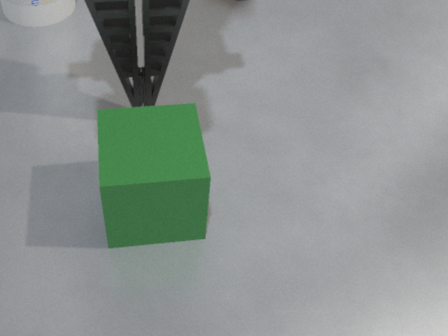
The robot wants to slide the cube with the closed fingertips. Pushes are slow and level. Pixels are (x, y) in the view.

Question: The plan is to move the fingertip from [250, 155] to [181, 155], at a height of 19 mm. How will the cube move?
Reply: It slides, and turns counterclockwise by about 20° (seen from above).
